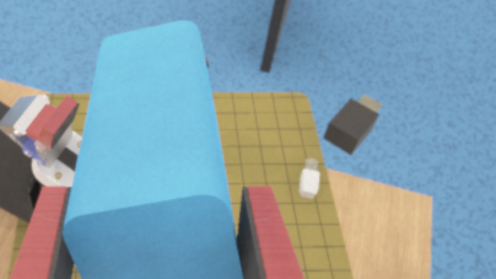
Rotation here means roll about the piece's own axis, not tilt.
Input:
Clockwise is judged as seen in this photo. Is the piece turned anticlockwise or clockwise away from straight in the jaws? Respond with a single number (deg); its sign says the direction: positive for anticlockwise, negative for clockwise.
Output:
+12.9

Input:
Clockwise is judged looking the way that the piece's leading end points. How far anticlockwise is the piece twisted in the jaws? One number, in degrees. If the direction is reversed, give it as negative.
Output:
+12.9
